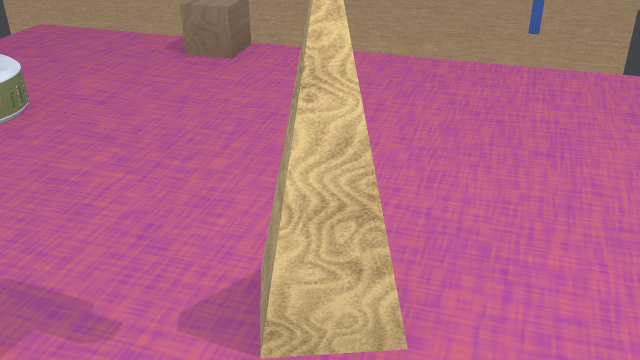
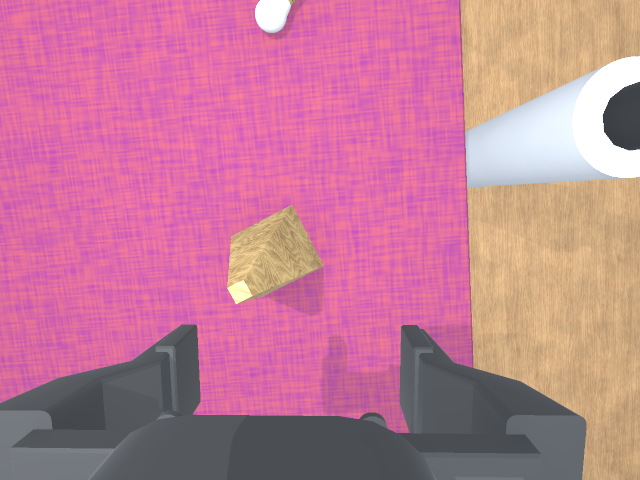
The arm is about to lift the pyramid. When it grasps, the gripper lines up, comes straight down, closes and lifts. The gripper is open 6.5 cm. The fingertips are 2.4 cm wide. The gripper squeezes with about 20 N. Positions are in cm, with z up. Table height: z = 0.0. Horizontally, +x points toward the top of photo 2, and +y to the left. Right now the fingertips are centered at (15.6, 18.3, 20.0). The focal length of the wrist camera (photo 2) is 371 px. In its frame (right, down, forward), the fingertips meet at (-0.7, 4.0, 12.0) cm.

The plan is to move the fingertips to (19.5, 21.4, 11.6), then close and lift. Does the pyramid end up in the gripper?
No.
